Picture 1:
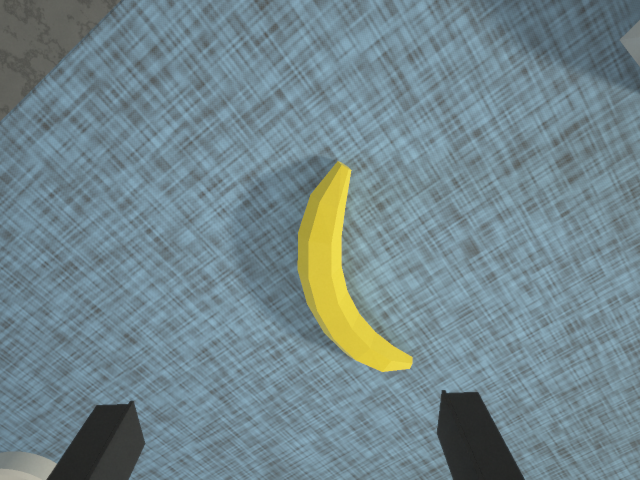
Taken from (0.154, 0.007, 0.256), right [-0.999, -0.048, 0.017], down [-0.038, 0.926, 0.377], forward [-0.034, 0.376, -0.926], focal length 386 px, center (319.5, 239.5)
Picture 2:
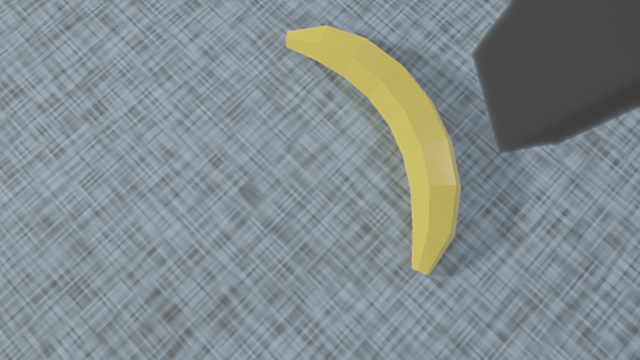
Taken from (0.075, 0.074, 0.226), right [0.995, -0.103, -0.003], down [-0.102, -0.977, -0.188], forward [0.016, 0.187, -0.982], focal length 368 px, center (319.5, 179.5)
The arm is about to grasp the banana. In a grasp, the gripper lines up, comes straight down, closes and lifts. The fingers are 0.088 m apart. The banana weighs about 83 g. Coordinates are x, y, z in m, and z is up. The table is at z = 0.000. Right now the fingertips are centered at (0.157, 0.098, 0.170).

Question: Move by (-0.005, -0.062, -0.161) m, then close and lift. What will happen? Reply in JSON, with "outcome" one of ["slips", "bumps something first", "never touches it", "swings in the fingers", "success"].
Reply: {"outcome": "never touches it"}

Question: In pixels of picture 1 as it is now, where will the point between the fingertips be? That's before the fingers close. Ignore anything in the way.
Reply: (314, 134)

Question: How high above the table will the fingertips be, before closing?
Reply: 0.009 m
